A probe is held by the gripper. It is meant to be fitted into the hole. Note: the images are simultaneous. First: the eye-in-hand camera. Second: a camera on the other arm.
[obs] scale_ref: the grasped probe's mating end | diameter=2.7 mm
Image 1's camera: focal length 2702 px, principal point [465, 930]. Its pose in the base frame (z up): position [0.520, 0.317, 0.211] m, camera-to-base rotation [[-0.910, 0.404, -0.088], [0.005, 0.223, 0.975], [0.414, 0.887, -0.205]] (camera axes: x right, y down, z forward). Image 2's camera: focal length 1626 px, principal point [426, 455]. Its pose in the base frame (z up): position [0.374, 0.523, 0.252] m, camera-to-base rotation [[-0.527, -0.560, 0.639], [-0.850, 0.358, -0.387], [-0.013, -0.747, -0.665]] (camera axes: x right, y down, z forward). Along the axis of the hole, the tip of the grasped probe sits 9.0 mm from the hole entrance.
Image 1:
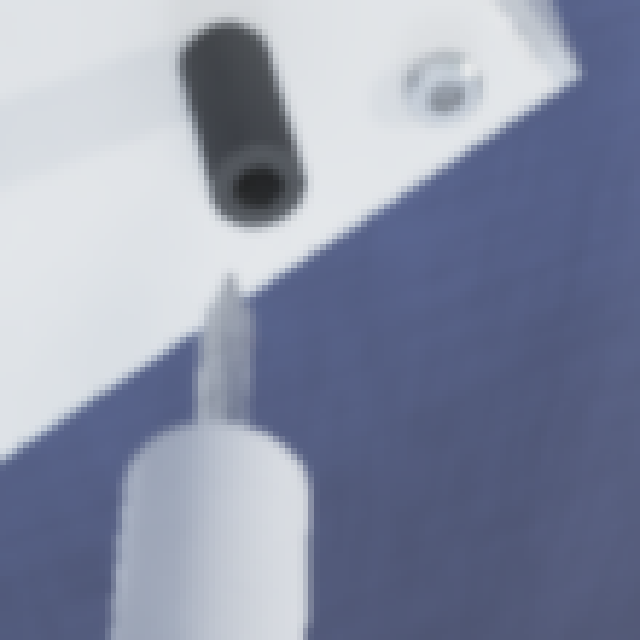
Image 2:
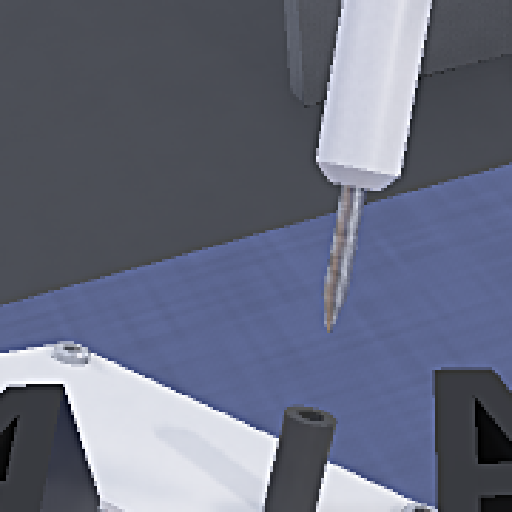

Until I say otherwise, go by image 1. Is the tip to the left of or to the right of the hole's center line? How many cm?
left, 0.28 cm
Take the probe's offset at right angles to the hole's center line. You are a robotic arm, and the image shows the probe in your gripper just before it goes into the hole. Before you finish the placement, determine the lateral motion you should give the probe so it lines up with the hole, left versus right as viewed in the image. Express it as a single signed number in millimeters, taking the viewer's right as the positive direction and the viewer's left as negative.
+2.8 mm
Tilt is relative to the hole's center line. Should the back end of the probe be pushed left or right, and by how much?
Right, 11°
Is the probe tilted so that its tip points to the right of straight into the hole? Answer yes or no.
yes
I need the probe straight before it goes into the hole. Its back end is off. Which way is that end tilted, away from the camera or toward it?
Toward the camera.
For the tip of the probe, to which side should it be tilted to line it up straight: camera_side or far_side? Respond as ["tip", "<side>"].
["tip", "camera_side"]
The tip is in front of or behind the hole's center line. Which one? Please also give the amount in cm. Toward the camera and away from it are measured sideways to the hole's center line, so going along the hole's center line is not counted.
in front, 0.17 cm
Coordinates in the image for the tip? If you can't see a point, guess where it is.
[230, 274]
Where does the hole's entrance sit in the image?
[258, 188]
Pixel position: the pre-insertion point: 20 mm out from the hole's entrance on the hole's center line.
[318, 415]
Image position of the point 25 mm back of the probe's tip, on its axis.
[211, 582]
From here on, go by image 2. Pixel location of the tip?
[328, 332]
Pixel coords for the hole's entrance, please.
[310, 415]
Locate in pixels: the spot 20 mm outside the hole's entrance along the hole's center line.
[350, 244]
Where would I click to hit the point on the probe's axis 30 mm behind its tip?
[376, 61]
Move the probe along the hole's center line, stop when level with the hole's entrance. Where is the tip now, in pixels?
[311, 406]
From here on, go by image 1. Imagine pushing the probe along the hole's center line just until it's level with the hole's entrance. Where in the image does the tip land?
[206, 176]
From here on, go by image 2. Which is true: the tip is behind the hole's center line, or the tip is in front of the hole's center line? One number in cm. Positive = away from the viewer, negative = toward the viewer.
0.33
